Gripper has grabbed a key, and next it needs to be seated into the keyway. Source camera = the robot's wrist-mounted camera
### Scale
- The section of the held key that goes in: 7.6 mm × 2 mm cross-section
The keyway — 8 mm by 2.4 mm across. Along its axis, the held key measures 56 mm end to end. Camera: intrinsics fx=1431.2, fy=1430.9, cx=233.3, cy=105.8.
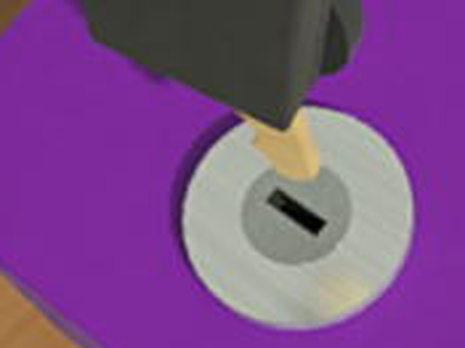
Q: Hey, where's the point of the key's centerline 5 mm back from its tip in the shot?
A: (283, 150)
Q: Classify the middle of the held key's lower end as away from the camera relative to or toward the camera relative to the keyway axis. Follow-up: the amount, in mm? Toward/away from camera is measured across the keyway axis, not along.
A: toward, 2.4 mm
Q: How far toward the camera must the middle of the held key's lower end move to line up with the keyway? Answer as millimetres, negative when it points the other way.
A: -2.4
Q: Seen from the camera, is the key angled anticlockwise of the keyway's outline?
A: Yes
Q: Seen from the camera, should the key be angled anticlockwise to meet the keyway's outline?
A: No
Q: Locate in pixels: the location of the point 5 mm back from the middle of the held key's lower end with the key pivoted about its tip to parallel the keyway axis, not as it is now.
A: (283, 150)
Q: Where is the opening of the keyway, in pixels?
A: (296, 211)
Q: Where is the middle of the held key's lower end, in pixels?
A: (290, 168)
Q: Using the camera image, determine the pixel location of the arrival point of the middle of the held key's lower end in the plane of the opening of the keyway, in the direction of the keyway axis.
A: (313, 225)
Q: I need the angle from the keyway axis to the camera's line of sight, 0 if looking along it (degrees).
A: 22.8 degrees
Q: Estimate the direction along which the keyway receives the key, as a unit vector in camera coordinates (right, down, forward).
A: [0.19, 0.42, 0.89]
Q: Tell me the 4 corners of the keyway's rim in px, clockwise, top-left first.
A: (276, 186), (328, 222), (316, 237), (264, 201)
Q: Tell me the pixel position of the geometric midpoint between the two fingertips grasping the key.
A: (228, 14)
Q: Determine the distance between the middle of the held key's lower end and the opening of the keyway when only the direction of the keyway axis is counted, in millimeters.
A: 17.5 mm
